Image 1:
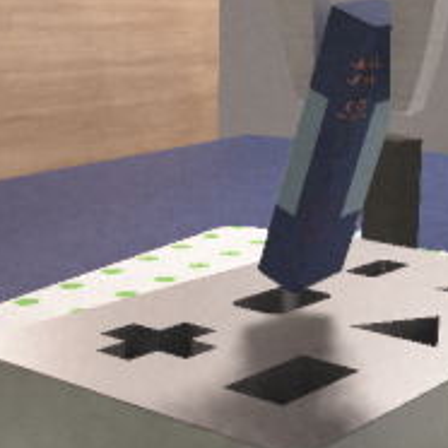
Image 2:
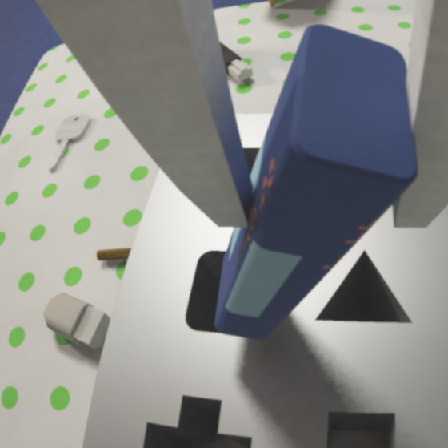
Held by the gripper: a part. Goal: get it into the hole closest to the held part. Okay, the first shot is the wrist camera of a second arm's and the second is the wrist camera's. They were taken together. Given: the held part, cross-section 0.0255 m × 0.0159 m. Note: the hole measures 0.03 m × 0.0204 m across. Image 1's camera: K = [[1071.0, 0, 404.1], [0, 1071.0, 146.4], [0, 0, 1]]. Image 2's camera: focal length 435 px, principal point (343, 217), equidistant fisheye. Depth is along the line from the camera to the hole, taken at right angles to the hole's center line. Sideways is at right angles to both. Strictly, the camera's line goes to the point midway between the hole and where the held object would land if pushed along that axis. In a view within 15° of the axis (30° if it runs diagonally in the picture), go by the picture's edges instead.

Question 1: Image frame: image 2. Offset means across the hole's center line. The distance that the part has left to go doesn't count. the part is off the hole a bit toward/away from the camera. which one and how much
toward, 12.9 mm
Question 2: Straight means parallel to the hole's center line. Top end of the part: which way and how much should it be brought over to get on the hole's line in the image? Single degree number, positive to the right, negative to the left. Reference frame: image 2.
-15°
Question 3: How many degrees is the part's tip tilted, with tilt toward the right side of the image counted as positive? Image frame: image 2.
-15°
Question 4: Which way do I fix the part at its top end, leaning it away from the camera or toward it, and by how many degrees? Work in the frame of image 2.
Away from the camera, 16°
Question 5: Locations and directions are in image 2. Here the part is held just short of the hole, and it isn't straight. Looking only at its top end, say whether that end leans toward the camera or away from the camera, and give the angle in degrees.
Toward the camera, 16°
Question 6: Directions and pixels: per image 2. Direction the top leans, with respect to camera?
Toward the camera.
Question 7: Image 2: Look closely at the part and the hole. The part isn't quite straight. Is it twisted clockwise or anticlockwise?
anticlockwise
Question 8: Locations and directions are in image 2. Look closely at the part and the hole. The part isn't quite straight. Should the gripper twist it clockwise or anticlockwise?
clockwise
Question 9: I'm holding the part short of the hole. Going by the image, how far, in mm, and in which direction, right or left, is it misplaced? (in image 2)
6.6 mm, right
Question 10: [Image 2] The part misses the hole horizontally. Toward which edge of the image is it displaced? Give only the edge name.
right
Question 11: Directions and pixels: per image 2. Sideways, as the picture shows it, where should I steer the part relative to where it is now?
Further left
